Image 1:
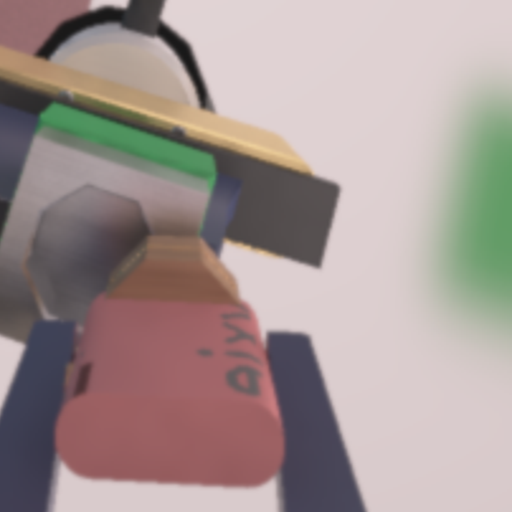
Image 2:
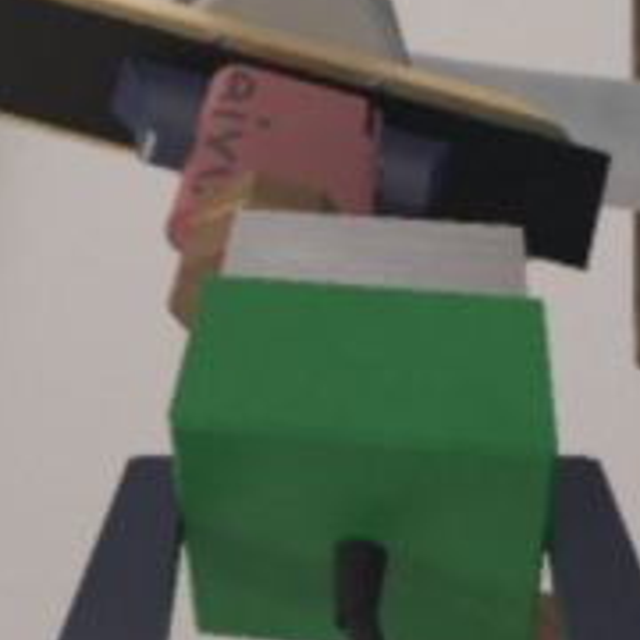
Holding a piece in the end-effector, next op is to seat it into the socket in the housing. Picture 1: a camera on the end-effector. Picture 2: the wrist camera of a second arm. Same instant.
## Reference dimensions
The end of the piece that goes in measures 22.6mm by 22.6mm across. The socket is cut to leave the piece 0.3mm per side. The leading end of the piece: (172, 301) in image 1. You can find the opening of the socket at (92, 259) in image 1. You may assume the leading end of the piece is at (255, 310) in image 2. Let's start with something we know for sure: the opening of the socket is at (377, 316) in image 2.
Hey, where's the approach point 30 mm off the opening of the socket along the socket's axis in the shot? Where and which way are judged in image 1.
(67, 341)

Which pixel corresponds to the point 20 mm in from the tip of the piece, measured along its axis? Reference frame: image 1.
(171, 360)

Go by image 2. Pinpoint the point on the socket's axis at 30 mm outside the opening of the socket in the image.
(389, 142)

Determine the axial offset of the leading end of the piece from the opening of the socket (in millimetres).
0.9

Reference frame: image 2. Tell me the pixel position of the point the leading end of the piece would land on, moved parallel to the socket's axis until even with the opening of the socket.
(254, 316)

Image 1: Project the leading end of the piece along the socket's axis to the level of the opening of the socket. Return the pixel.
(172, 298)

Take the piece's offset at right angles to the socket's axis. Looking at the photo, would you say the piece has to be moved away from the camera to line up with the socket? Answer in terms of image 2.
No

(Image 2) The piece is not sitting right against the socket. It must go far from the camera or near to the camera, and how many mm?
Near to the camera, by 3.5 mm.

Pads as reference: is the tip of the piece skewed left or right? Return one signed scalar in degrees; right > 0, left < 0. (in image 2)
0.0

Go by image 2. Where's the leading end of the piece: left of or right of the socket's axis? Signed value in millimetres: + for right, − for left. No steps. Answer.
-15.6

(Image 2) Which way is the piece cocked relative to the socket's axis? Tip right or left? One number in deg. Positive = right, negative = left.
-0.1
